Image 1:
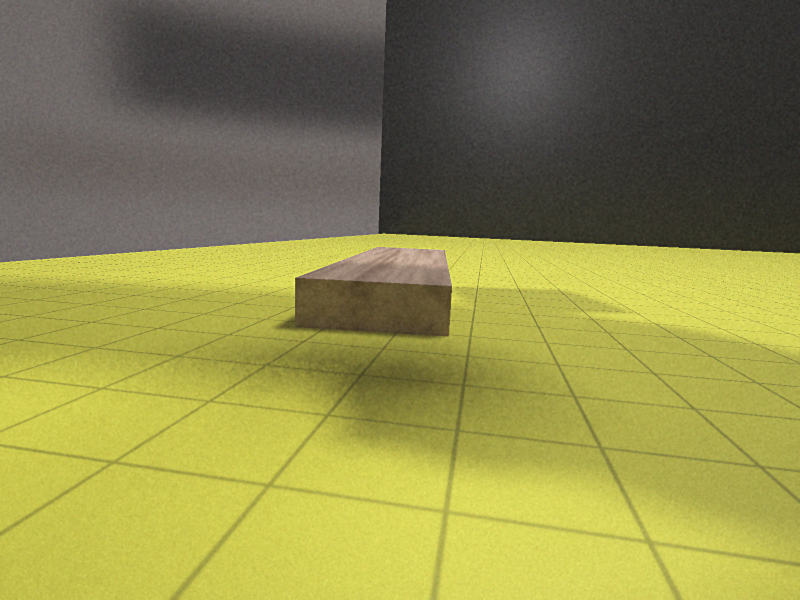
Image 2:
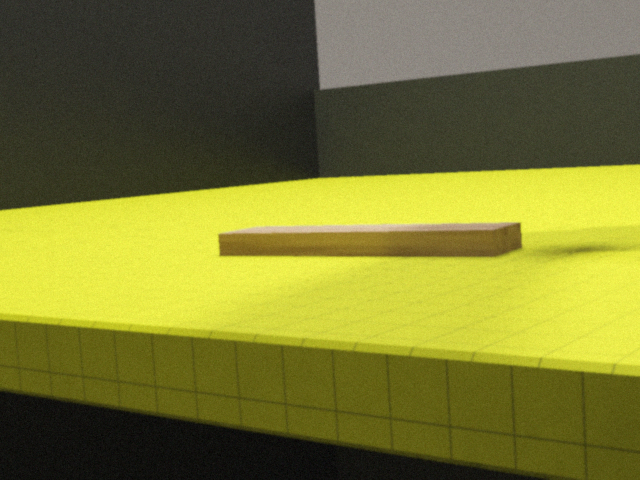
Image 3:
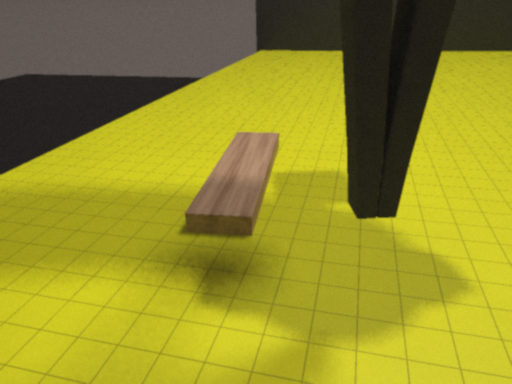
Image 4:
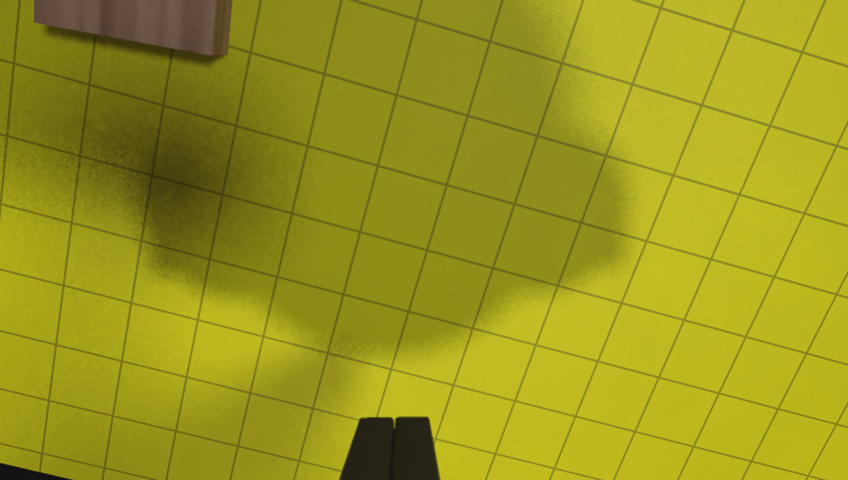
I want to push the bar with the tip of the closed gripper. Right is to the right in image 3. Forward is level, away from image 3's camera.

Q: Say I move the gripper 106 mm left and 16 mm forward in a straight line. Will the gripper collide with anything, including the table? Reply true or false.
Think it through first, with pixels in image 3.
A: Path of the gripper's tip: [371, 209] to [83, 195]
Height above the table: 53 mm to 53 mm
Nothing is in the way.
Answer: false
